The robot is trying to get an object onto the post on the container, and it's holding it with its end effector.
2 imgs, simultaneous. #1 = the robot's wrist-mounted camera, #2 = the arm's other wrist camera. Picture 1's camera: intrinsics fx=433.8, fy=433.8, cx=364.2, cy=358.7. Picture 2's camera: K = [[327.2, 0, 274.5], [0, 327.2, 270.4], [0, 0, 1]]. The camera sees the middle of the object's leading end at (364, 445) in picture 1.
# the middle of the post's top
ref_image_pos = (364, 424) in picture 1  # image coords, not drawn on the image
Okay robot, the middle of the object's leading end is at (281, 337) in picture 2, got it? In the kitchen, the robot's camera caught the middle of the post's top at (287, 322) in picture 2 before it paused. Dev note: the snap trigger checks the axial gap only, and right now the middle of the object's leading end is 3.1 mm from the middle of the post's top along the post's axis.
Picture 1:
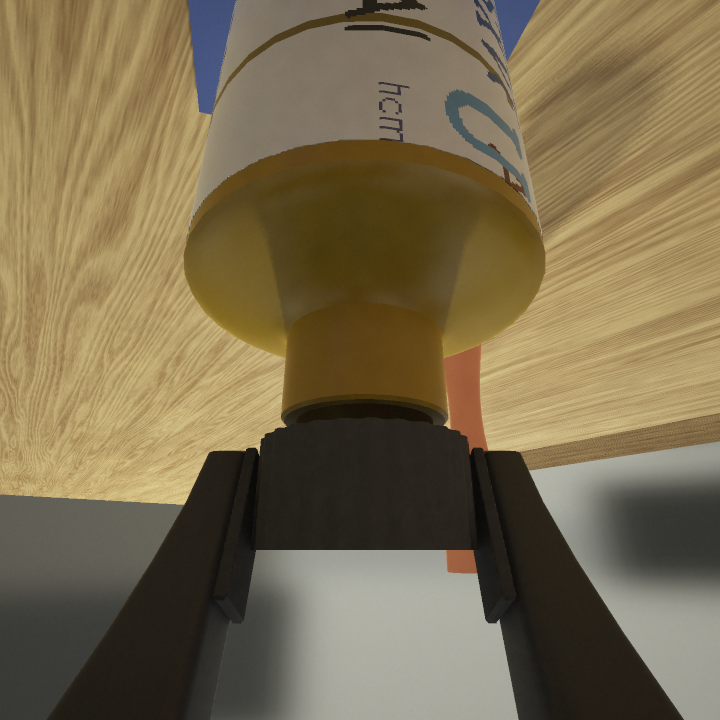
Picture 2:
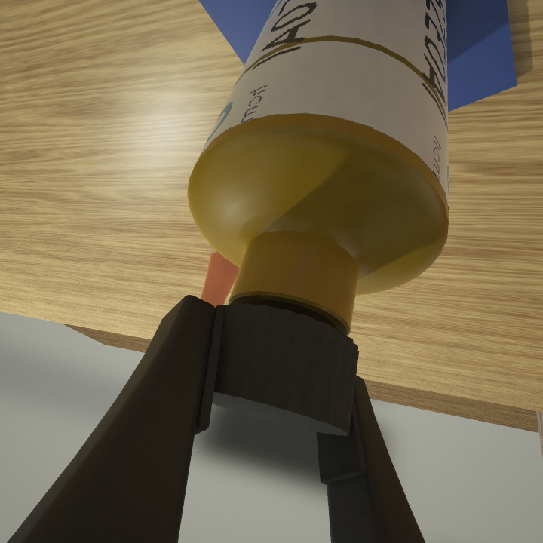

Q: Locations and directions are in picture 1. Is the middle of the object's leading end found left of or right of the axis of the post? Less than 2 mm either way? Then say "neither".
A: neither

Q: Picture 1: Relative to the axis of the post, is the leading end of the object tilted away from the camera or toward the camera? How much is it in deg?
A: 0.0 deg
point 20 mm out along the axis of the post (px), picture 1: (364, 570)
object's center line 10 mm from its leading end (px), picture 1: (364, 516)
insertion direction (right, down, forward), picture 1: [0.00, -0.92, 0.40]
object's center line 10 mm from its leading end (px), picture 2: (268, 388)
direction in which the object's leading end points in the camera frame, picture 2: [0.24, -0.85, 0.47]
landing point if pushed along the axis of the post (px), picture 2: (284, 323)
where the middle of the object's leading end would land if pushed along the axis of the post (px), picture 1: (364, 425)

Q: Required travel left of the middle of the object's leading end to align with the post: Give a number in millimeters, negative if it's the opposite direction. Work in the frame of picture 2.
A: 0

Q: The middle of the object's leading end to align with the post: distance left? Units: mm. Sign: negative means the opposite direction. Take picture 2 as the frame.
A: 0
